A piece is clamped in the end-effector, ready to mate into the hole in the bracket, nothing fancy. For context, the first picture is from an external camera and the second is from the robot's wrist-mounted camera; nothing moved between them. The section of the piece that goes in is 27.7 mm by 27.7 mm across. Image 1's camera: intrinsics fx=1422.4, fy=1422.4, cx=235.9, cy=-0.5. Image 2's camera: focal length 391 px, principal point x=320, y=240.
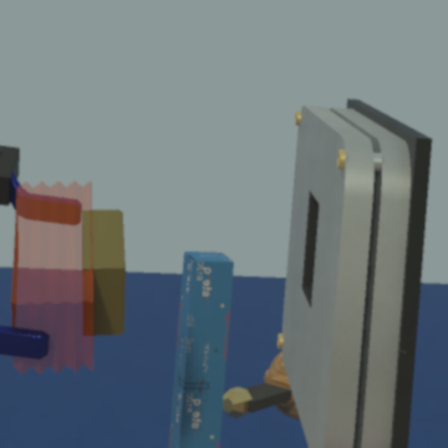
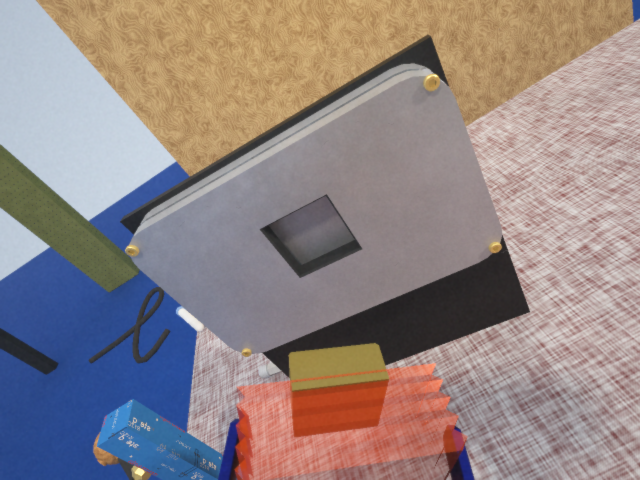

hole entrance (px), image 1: x=310, y=247
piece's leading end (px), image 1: x=123, y=271
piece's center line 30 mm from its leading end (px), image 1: x=28, y=273
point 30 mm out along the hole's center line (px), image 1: x=216, y=240
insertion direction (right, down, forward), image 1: [1.00, 0.08, 0.04]
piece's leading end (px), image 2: x=331, y=372
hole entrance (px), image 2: x=312, y=239
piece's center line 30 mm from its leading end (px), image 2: x=350, y=470
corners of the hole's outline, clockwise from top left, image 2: x=262, y=229, x=325, y=196, x=359, y=248, x=300, y=276
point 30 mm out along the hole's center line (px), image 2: x=314, y=287
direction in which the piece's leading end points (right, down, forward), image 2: [-0.14, -0.62, 0.77]
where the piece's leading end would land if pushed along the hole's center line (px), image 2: x=322, y=259
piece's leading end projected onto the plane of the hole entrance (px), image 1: x=306, y=284
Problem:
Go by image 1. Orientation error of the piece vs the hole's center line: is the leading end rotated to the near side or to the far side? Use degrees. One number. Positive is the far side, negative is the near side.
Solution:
+3
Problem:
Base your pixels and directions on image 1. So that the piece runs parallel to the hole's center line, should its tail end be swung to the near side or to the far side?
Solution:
far side
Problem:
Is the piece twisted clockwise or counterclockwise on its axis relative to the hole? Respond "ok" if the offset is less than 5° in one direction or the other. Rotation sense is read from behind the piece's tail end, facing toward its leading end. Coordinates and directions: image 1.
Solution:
clockwise
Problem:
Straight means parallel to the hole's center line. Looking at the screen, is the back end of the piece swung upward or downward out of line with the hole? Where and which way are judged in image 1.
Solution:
downward
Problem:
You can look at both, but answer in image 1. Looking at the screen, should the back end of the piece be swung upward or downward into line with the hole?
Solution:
upward
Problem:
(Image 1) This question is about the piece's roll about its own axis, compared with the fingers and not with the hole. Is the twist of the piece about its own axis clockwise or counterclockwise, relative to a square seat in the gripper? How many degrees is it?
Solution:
0°
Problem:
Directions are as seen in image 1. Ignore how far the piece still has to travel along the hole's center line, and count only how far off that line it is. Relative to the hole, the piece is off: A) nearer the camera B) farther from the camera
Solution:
B
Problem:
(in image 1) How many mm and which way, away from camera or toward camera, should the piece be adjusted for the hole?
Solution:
4 mm toward the camera.
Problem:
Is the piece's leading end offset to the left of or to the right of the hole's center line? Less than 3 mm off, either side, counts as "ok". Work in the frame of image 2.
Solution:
right
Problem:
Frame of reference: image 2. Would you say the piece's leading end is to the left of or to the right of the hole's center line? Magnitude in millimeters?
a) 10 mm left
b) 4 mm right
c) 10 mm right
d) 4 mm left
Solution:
b
